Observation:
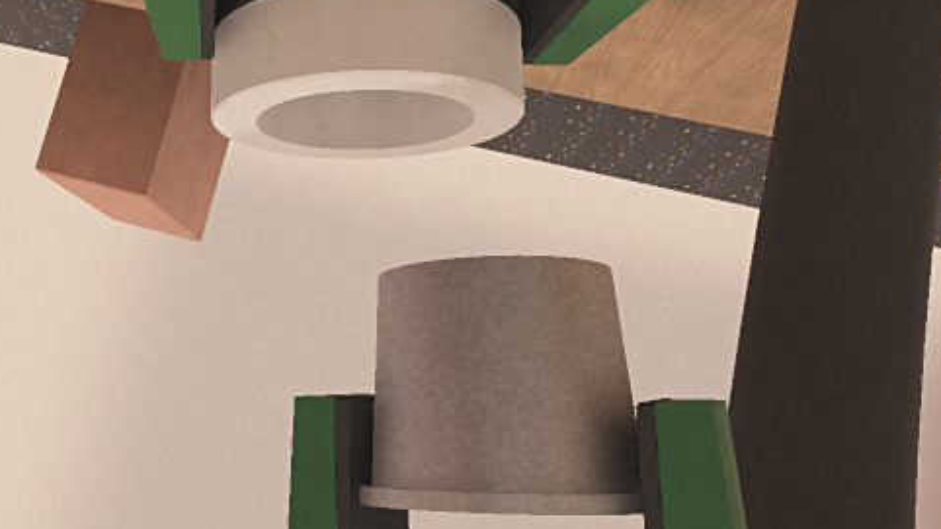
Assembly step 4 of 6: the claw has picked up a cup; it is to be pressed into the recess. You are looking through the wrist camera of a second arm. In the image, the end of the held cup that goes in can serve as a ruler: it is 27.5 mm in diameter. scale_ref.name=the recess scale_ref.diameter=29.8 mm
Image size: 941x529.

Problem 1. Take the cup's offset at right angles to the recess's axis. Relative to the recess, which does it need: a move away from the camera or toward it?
away

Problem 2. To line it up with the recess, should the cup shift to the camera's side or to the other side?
the other side

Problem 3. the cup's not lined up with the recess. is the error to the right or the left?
to the right

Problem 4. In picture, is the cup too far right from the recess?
Yes

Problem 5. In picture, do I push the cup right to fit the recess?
No

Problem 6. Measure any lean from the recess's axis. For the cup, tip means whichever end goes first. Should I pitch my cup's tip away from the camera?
No.

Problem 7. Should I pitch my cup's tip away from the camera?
No.

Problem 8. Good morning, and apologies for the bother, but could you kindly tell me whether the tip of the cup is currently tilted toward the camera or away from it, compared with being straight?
Away
